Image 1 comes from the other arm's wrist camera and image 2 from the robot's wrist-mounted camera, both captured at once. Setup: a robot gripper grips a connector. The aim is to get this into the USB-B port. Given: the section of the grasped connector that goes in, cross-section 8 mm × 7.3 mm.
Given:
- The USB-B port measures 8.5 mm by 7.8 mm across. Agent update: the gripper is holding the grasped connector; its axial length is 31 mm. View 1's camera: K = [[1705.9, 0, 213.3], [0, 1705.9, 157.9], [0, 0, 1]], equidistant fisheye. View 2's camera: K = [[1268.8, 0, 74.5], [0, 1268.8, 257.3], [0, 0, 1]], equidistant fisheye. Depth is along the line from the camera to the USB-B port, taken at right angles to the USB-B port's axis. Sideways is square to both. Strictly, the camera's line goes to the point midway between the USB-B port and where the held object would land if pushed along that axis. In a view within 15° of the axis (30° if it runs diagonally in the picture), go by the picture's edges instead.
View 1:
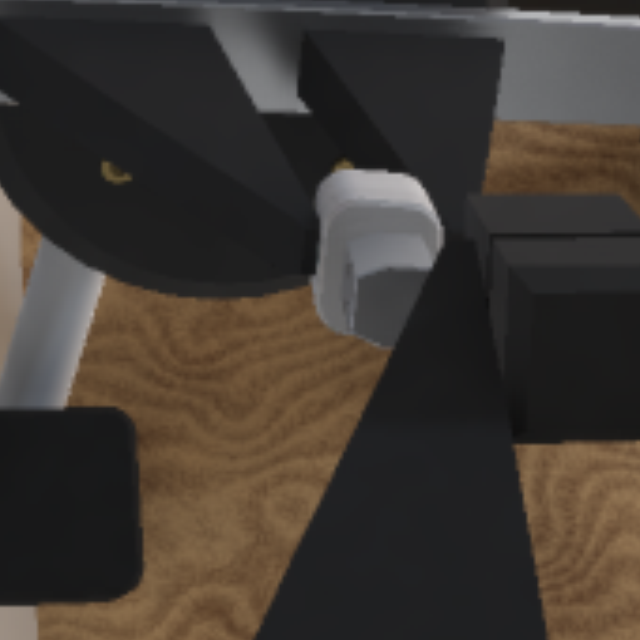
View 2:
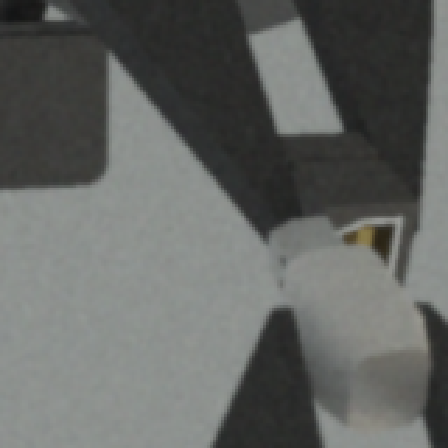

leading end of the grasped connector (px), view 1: [392, 307]
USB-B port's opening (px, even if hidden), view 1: [538, 273]
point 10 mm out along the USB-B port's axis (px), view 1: [519, 243]
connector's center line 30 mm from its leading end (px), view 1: [364, 224]
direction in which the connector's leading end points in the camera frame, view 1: [0.00, 0.22, -0.98]
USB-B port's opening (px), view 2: [365, 252]
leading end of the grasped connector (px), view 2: [295, 246]
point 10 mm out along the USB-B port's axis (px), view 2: [393, 291]
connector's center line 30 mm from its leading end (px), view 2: [385, 385]
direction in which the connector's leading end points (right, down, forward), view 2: [-0.18, -0.50, 0.85]
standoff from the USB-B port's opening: 5 mm
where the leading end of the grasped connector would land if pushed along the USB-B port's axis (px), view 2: [282, 225]
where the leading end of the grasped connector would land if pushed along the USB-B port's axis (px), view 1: [398, 326]
